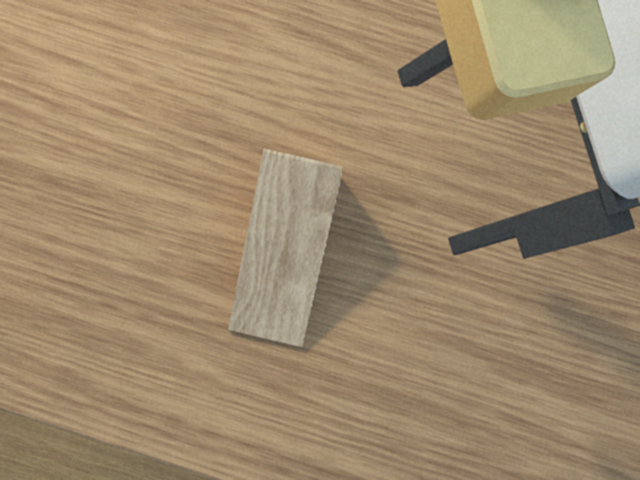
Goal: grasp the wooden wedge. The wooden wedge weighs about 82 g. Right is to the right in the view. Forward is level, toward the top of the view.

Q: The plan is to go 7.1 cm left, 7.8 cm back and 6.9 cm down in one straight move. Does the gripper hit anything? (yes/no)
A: yes
